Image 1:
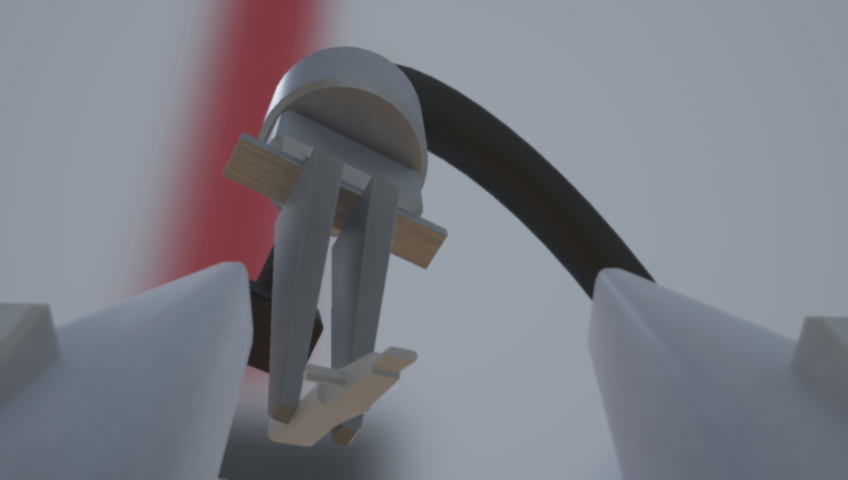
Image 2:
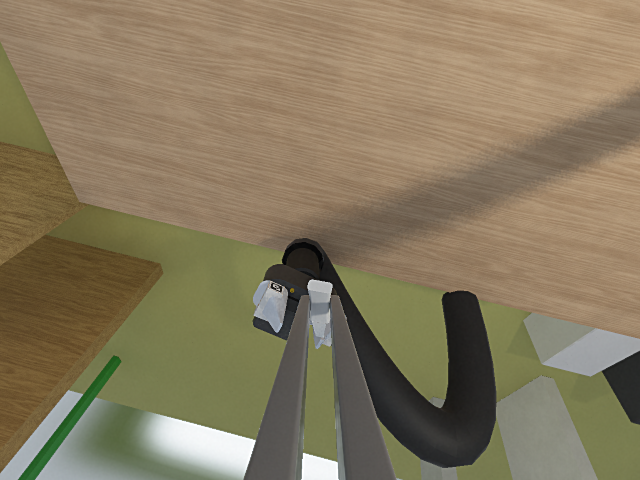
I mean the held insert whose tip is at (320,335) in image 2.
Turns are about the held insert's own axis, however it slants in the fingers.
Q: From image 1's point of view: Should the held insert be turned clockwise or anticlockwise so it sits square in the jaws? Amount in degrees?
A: 11° clockwise
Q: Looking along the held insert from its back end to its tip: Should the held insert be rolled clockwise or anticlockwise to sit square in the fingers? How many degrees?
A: 11° anticlockwise
